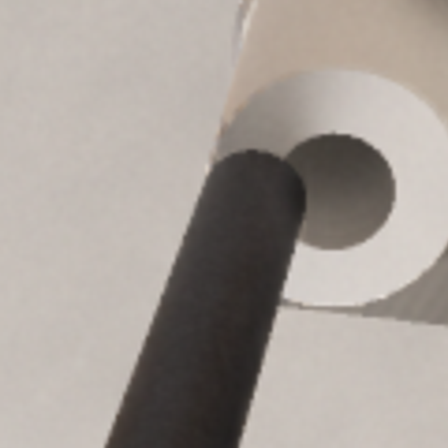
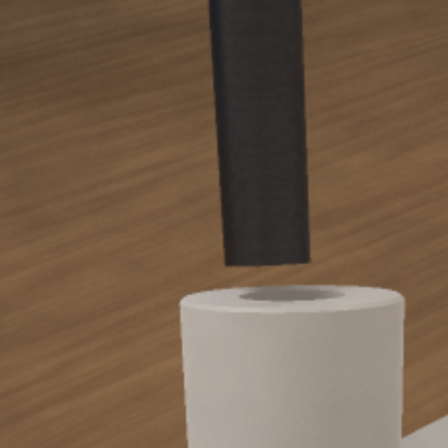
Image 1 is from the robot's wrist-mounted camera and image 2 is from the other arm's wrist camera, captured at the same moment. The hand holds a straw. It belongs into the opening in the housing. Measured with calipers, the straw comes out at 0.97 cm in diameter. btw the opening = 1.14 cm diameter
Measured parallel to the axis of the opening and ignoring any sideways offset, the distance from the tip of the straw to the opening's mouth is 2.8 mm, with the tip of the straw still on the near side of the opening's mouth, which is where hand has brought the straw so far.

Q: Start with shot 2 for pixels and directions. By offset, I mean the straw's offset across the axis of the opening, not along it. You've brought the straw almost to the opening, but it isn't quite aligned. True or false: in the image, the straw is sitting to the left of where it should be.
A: True
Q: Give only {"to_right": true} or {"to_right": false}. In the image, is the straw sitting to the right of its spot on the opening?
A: {"to_right": false}
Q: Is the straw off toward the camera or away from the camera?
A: away from the camera
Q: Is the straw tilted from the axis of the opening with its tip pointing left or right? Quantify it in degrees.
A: Right, 1 degree
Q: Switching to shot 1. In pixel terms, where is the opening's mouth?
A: (332, 193)
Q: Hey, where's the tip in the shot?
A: (253, 200)
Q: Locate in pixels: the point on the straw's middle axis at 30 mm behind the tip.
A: (195, 378)
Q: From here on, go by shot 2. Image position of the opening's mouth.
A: (291, 295)
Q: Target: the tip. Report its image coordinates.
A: (267, 264)
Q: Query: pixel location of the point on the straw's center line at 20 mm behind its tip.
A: (258, 68)
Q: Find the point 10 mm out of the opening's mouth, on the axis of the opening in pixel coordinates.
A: (290, 195)
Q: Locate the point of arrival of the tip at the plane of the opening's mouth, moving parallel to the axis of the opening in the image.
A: (268, 289)
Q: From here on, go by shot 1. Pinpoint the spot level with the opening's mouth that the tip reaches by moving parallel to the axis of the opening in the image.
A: (257, 186)
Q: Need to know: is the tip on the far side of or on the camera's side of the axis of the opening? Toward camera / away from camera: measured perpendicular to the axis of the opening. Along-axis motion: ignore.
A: Far side
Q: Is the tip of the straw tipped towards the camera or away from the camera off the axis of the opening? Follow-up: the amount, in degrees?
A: Towards, 1 degree
